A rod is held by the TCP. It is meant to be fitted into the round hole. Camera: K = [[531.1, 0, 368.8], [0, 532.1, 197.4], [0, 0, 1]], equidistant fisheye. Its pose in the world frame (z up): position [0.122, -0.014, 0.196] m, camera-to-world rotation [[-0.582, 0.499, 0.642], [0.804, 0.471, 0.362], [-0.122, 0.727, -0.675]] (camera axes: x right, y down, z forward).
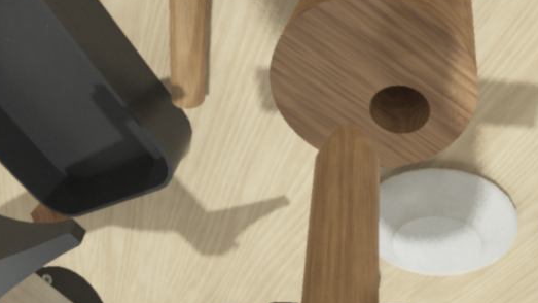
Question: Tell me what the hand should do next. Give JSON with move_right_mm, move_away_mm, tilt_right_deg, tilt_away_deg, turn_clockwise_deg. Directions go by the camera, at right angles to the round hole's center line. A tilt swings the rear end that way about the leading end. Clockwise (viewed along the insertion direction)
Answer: {"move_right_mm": 13.4, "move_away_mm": 9.0, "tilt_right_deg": -7, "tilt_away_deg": -4, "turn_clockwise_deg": 0}
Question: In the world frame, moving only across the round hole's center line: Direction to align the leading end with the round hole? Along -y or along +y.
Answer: +y
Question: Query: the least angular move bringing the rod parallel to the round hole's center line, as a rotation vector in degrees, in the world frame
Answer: [8, 0, 0]
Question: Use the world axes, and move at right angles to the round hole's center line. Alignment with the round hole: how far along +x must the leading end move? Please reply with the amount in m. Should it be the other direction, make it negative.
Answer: +0.002
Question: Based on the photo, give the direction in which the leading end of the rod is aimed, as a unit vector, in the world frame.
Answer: [-0.01, -0.14, -0.99]
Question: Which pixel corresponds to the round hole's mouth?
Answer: [399, 110]
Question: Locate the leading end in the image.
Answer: [348, 135]
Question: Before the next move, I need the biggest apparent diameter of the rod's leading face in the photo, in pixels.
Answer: 35
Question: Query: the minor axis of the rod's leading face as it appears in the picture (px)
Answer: 24
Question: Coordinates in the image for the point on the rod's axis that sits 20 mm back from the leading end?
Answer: [345, 193]
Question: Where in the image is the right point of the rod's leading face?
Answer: [365, 137]
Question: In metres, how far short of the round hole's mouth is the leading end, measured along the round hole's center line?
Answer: 0.027 m
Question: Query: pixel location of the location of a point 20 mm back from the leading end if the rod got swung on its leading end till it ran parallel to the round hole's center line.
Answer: [336, 188]
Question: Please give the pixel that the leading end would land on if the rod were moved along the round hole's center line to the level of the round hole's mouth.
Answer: [361, 79]
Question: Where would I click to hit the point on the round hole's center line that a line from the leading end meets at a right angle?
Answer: [392, 167]
